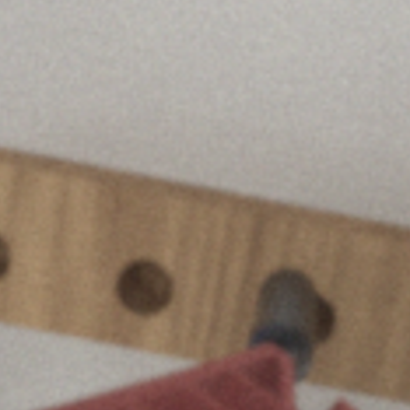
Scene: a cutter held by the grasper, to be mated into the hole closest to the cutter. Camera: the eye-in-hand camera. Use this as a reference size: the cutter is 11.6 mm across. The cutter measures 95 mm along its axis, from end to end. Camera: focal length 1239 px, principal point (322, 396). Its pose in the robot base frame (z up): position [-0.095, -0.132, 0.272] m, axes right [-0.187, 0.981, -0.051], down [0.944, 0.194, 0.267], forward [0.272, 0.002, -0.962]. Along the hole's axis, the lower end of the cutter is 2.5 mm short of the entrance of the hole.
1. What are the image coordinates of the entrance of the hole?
(307, 320)

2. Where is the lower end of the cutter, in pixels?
(287, 294)

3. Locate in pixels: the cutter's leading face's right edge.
(311, 294)

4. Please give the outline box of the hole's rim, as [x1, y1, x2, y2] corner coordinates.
[277, 291, 336, 348]

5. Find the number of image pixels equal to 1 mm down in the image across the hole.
4.8

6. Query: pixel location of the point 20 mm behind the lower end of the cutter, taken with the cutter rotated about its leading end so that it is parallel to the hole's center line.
(279, 315)

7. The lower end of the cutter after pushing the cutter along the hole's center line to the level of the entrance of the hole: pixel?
(288, 292)

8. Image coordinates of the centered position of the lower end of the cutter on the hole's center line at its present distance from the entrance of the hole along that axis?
(306, 322)

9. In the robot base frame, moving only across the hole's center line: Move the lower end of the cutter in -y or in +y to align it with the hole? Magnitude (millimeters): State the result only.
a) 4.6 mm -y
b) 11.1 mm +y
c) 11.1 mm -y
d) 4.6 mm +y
d

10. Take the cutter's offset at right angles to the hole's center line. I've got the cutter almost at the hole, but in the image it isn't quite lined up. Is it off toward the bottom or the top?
top

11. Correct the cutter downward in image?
Yes

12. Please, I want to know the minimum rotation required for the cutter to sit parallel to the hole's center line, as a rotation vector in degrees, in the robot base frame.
[3, -3, 0]

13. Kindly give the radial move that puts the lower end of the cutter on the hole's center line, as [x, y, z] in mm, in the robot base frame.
[4.8, 4.6, 0.0]

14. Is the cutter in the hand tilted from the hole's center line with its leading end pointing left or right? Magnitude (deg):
3° left

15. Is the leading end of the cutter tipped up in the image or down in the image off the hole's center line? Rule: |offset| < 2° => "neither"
up

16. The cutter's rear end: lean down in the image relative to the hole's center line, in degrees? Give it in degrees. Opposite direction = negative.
+3

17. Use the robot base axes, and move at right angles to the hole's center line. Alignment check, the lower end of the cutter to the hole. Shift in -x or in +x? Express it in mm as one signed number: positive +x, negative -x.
+4.8
